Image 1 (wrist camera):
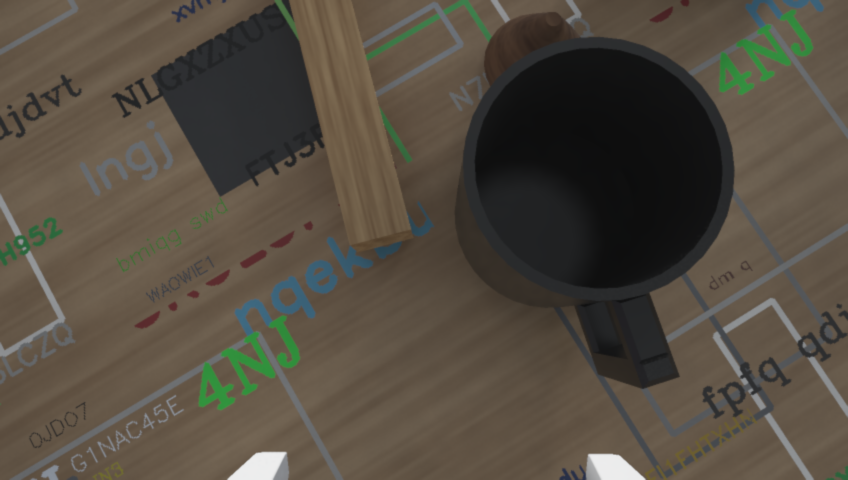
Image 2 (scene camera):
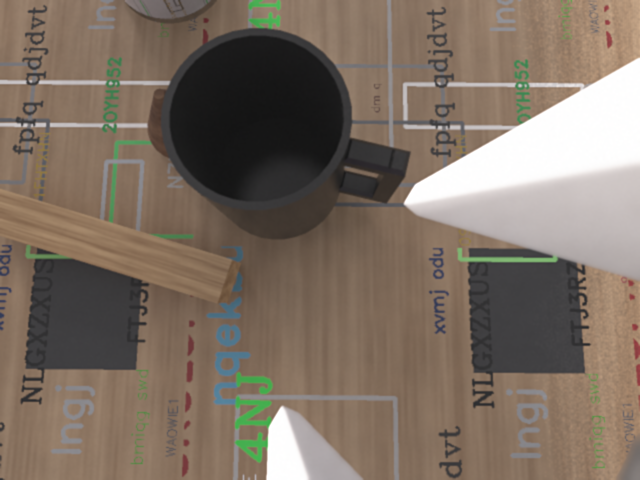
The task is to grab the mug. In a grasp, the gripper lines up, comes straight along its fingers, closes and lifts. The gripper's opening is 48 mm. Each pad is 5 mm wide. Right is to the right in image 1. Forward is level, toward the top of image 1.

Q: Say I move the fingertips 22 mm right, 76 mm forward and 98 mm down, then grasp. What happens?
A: It's held firmly, and lifts cleanly.

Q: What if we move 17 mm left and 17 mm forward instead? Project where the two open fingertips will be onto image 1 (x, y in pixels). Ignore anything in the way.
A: (185, 355) and (476, 356)

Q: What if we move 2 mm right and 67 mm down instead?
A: (353, 408) and (535, 409)

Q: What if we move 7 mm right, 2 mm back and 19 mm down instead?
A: (349, 453) and (603, 454)

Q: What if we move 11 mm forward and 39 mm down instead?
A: (329, 374) and (544, 374)
